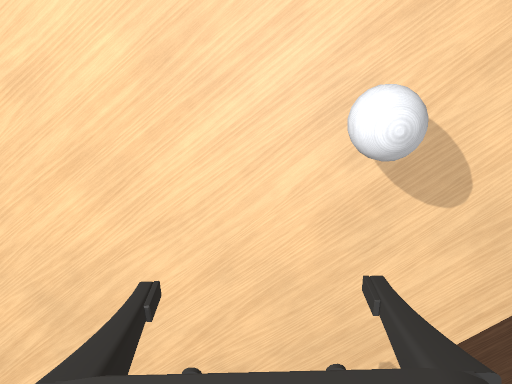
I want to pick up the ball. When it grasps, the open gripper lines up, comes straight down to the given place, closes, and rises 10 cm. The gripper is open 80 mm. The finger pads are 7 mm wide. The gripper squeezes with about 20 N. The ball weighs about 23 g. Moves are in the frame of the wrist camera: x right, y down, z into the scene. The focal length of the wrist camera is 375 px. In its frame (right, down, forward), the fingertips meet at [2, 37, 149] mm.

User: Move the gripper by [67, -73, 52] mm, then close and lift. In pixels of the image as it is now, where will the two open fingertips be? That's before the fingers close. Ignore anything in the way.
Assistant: [310, 127] and [459, 122]

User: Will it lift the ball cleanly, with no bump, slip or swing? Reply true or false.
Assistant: true
